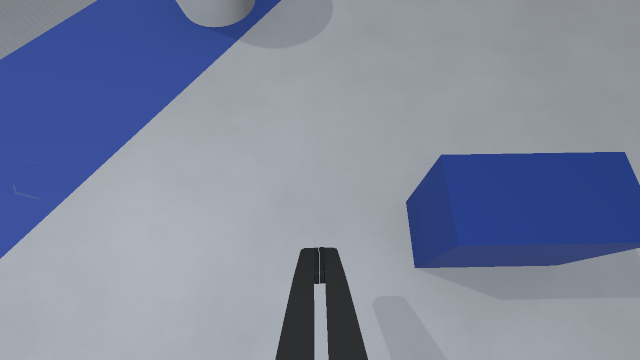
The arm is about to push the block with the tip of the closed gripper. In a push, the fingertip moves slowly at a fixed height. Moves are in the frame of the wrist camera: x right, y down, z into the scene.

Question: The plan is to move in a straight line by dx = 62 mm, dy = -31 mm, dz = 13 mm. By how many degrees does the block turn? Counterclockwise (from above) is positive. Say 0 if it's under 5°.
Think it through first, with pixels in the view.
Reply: The push goes from [319, 252] to [459, 175].
In the view, it goes mostly right.
The center of mass is at [506, 217]. Projected to the push's height, it's at [535, 201].
The push's line passes above the center of mass.
Pushing right, above the center of mass, turns it clockwise.
Answer: -6
